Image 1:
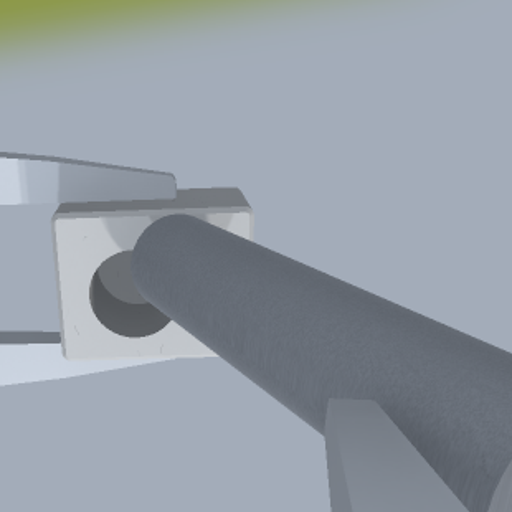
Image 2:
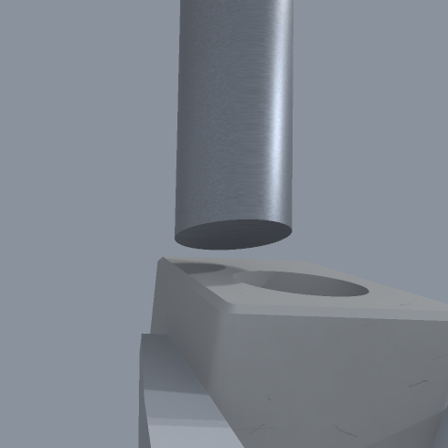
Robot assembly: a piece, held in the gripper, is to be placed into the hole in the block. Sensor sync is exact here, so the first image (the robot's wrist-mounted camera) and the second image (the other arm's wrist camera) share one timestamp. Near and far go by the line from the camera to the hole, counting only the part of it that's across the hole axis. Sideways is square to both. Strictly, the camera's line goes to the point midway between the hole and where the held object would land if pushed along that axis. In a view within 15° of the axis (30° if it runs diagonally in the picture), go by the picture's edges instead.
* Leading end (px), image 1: [175, 262]
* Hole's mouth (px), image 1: [134, 294]
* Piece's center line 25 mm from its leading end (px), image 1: [225, 291]
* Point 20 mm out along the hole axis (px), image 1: [131, 322]
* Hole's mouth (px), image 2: [296, 282]
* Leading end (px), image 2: [230, 236]
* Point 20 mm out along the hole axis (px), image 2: [321, 163]
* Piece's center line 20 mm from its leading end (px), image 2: [231, 138]
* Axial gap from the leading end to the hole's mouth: 6.7 mm
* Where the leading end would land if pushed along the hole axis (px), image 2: [225, 270]
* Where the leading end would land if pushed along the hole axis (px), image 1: [174, 254]
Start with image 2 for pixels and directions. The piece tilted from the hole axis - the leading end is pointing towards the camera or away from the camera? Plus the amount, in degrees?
20 degrees towards
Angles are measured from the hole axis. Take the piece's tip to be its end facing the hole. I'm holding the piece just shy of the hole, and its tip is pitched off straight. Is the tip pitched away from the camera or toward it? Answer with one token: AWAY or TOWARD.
TOWARD
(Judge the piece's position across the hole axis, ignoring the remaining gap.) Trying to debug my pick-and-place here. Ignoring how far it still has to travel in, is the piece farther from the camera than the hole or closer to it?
Farther
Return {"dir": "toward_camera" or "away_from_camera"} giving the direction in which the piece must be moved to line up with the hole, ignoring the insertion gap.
{"dir": "toward_camera"}
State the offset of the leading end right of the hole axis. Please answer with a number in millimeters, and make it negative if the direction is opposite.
-12.6
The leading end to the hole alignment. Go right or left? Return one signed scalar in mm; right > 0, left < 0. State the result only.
12.6
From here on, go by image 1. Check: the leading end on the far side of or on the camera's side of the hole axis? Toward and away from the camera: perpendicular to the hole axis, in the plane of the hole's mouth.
Camera's side
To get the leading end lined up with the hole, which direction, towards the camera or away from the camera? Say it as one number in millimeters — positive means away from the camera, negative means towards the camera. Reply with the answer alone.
9.8
